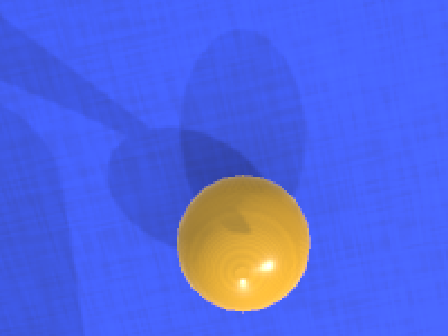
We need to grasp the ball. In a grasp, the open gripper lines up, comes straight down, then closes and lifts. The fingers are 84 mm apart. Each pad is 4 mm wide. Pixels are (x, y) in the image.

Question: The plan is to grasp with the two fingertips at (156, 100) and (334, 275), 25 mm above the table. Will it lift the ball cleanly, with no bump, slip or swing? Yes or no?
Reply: No
